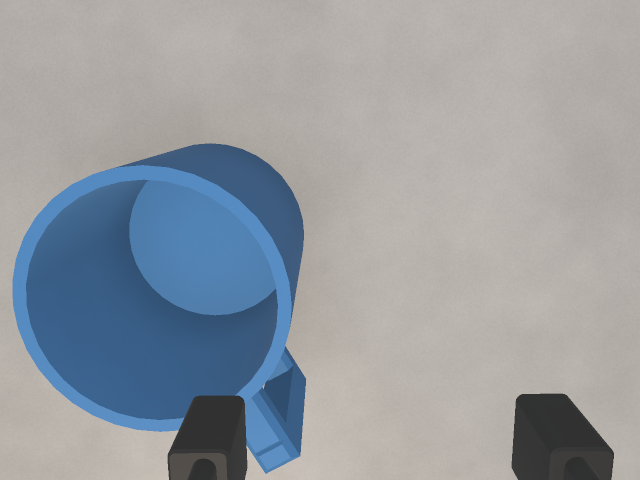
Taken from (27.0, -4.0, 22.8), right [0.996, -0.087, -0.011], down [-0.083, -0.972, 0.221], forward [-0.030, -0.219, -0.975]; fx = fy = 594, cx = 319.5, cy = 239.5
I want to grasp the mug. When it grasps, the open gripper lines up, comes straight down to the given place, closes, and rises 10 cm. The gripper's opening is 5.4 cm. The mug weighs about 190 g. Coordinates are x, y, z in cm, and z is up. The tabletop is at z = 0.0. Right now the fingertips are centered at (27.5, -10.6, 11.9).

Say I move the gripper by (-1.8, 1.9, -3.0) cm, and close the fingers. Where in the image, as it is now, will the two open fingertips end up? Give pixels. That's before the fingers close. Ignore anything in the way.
(180, 303) and (399, 301)

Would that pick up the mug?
No.

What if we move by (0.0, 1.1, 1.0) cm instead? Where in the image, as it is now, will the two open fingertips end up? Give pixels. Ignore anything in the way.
(231, 407) and (528, 406)

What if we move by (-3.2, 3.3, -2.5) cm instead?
(109, 261) and (340, 259)
